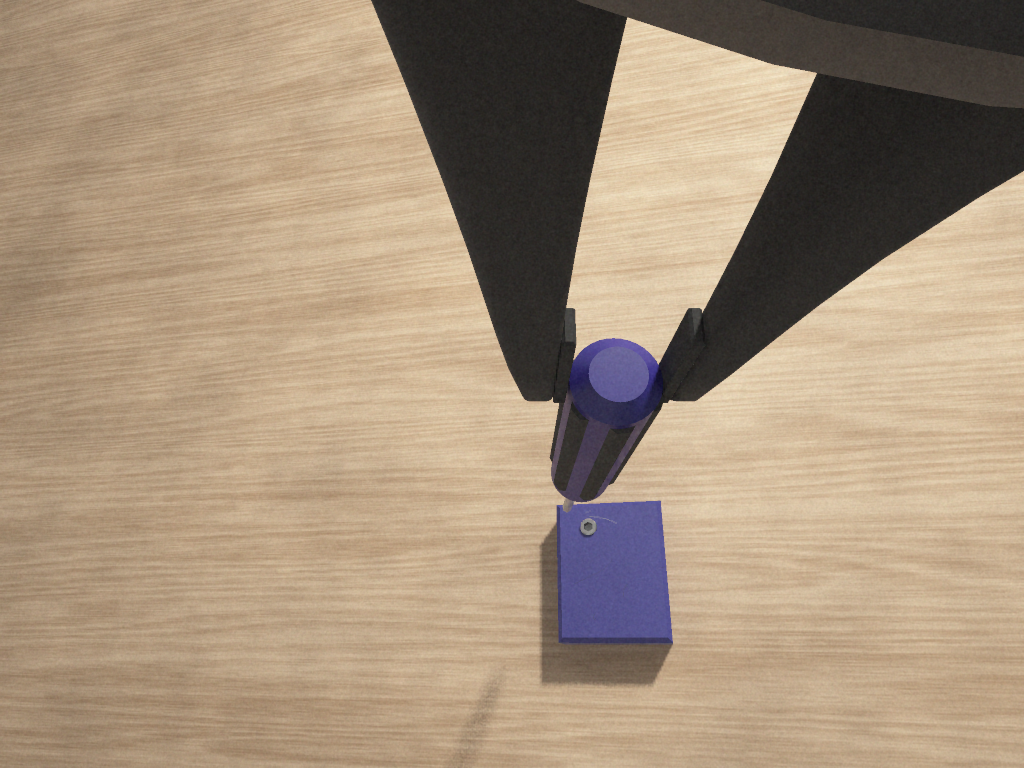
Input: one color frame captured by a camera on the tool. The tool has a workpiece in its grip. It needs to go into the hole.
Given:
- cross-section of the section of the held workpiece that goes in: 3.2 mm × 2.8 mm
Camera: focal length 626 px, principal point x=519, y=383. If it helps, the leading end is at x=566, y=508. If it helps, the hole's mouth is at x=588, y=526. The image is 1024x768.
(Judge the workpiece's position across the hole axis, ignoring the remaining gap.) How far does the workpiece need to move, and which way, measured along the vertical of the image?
1.7 mm toward the top
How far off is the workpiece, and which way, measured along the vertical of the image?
1.7 mm toward the bottom
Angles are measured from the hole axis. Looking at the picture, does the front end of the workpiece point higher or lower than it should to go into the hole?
higher
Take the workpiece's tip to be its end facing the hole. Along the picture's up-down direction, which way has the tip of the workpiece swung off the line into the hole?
Upward
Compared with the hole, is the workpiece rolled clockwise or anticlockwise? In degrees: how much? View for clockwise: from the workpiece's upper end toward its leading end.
Can't tell exactly from this view: probably between 23° clockwise and 8° anticlockwise. I'd look again from closer, or from another side.
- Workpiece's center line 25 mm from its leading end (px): x=572, y=493
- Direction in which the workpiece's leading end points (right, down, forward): [0.00, 0.37, 0.93]
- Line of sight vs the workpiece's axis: 11°
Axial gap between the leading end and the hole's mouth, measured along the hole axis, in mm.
Can't tell exactly when looking along the axis: roughly 36 to 63 mm. A look from the side would help.
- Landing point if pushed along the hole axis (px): x=581, y=531
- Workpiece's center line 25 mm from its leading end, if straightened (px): x=554, y=489
